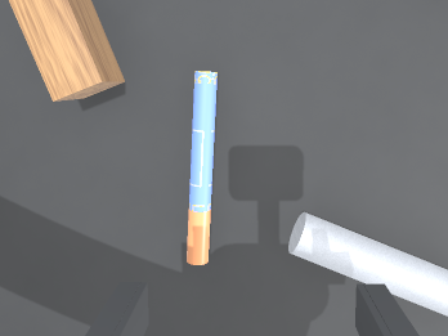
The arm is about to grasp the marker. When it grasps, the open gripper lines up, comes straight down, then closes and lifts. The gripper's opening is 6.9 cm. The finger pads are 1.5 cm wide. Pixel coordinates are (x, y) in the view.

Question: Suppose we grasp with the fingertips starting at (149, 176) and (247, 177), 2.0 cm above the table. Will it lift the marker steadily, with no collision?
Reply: No
